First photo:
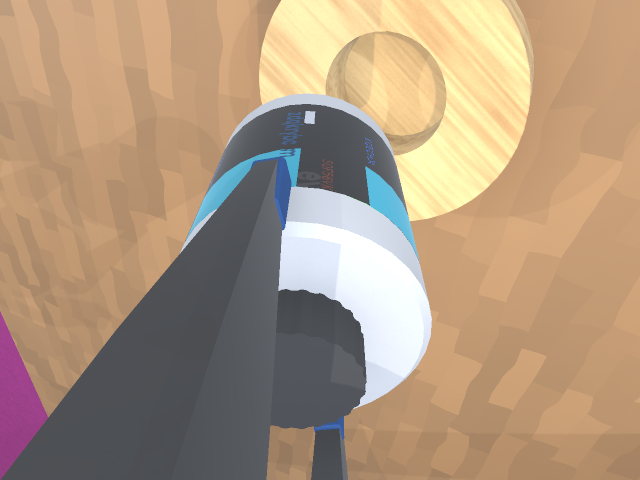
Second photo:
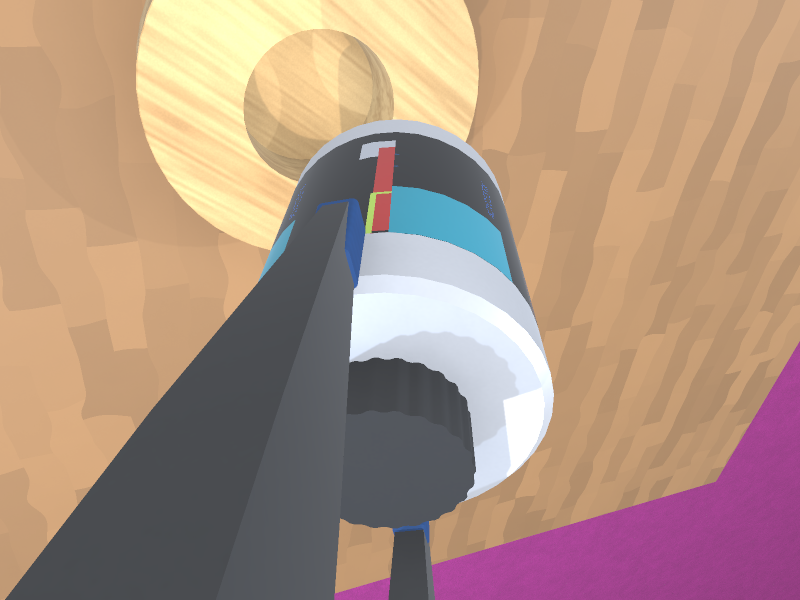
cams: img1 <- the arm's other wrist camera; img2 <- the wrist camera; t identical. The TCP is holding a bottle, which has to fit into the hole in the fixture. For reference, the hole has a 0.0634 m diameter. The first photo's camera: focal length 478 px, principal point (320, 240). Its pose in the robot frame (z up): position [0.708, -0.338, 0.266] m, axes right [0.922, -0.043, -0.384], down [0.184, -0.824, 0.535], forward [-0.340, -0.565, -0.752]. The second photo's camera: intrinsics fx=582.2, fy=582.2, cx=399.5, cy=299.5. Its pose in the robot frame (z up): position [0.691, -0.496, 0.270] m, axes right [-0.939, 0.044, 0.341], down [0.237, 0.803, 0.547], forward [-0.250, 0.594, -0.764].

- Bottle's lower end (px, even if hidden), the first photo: (309, 176)
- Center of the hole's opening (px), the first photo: (383, 97)
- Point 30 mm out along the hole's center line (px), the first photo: (364, 118)
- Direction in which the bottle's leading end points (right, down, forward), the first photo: [0.02, -0.58, 0.81]
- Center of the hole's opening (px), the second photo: (321, 111)
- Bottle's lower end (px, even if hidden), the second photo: (397, 220)
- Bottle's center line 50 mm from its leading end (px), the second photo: (391, 328)
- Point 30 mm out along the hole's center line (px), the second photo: (341, 136)
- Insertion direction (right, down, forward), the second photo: [-0.34, -0.55, 0.76]
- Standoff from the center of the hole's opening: 96 mm
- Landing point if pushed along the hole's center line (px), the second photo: (319, 118)
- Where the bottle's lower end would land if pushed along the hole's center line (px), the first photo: (385, 93)

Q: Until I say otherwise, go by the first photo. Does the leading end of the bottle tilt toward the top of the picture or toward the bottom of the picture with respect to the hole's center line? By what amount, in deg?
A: 0°

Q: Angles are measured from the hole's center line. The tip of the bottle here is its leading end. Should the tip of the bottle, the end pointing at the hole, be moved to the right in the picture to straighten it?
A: Yes

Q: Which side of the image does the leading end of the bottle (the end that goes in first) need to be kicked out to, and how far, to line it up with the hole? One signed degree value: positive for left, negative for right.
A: -21°

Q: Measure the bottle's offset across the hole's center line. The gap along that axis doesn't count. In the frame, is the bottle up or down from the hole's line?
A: It's up from the line in the frame.

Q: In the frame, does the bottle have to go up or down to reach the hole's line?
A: It has to go down in the frame.
